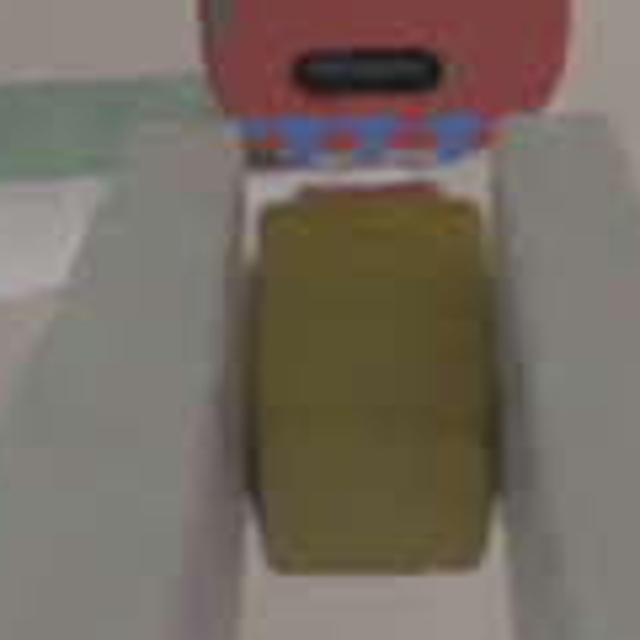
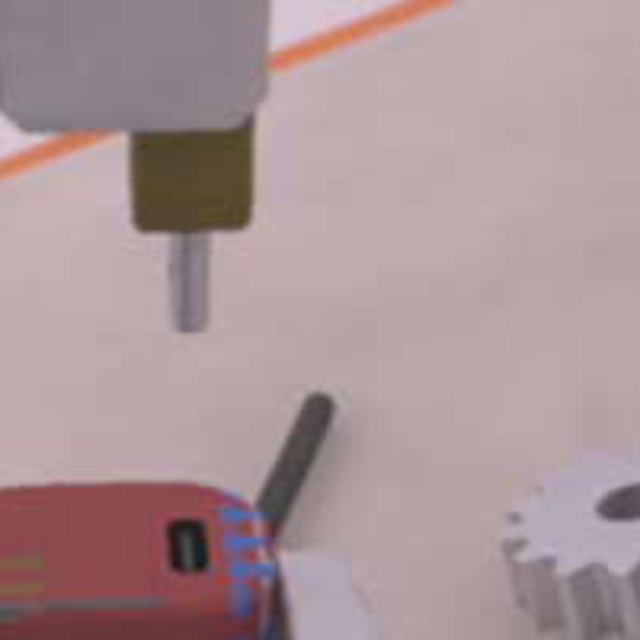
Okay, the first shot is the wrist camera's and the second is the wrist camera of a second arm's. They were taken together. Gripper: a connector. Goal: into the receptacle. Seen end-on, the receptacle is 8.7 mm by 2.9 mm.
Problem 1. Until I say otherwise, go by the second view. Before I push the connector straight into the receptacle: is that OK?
Yes. It's lined up and straight, so push it straight in.

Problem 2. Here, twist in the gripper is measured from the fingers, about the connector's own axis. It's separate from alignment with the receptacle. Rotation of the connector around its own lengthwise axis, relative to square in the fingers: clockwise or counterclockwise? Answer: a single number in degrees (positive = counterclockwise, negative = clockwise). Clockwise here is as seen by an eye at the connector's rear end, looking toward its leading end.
0
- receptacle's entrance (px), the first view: (366, 73)
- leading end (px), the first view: (368, 203)
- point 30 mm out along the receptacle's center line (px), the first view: (370, 316)
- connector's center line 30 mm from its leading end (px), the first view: (373, 507)
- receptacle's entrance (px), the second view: (187, 545)
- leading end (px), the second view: (188, 312)
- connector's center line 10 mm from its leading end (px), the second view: (188, 161)
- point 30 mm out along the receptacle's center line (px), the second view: (188, 119)
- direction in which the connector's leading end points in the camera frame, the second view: [0.03, 0.86, 0.52]
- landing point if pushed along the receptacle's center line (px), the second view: (187, 545)
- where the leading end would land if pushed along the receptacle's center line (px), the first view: (366, 72)

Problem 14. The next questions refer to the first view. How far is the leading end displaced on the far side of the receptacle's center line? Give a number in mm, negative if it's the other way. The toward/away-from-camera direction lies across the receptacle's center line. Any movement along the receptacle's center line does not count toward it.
0
